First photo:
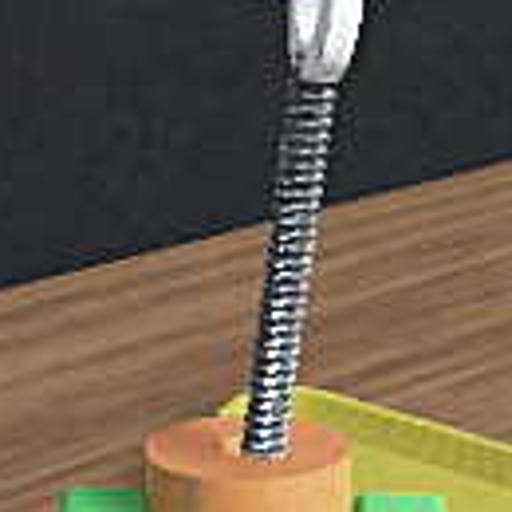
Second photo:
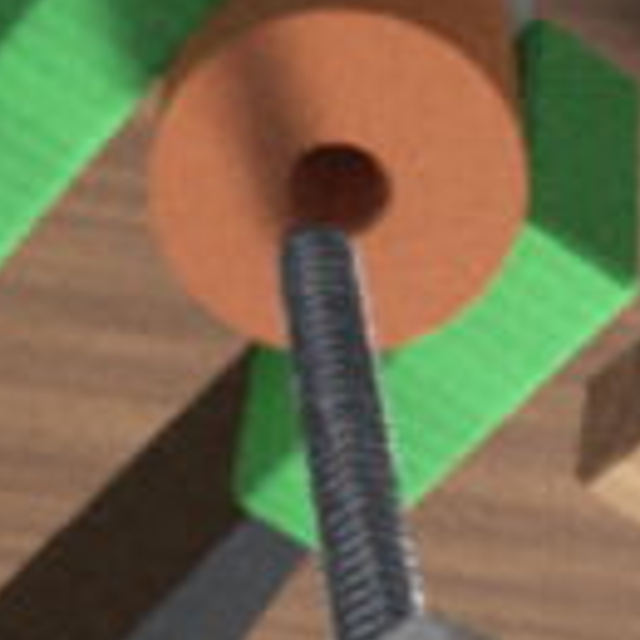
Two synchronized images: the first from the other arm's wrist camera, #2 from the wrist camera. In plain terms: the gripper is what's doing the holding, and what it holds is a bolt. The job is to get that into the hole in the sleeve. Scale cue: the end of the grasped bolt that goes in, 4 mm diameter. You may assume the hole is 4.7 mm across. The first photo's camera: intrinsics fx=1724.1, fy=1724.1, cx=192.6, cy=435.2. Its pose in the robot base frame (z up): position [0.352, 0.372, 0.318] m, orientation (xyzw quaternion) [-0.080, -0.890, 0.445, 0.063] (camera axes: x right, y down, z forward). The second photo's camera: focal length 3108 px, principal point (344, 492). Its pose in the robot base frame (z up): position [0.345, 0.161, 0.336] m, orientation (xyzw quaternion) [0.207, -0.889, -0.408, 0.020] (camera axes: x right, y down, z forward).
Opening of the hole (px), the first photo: (248, 445)
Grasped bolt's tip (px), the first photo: (262, 453)
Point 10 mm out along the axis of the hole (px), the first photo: (246, 333)
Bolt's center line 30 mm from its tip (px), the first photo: (311, 96)
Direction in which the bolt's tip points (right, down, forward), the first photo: [-0.12, 0.94, 0.33]
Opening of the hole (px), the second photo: (337, 188)
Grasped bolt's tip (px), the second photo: (315, 256)
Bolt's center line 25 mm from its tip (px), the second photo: (370, 579)
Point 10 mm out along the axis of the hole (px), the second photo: (336, 285)
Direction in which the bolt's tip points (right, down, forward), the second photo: [-0.10, -0.59, 0.80]
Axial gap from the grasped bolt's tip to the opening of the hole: 0.4 mm
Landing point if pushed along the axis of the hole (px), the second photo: (315, 252)
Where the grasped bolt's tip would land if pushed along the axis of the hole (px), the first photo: (262, 457)

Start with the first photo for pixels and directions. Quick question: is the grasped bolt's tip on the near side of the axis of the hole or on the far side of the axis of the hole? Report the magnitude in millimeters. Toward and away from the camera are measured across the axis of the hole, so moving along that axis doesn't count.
Near side, 3.3 mm

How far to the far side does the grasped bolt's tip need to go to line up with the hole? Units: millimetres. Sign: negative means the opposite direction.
+3.3

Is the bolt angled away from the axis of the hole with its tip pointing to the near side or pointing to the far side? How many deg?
Far side, 1°

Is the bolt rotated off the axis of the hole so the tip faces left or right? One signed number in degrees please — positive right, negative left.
-8

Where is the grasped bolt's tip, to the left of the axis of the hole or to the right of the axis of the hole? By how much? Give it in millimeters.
Right, 1.2 mm

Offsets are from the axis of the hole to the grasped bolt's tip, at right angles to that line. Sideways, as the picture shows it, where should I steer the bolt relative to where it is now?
Further left
